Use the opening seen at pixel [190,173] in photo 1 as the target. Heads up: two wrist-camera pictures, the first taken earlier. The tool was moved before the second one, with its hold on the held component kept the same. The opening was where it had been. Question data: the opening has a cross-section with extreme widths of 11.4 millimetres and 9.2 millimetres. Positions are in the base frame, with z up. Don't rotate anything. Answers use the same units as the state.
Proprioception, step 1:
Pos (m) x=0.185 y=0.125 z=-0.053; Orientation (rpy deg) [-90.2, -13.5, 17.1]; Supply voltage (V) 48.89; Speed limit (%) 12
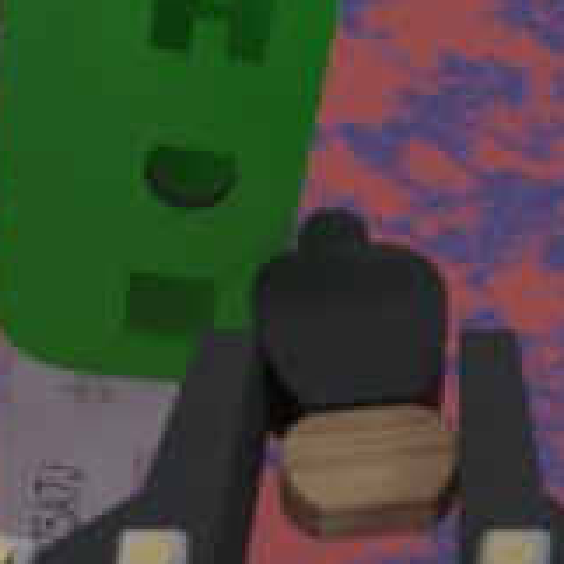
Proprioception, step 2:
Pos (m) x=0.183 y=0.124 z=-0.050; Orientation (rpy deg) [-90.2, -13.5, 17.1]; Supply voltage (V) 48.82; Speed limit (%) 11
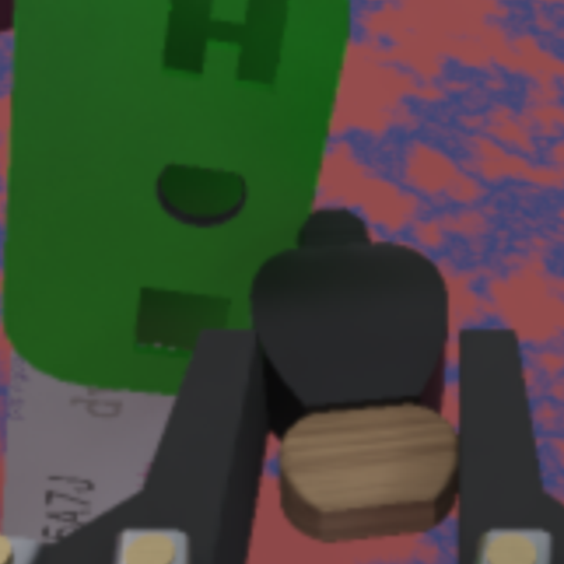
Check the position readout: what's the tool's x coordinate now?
0.183 m
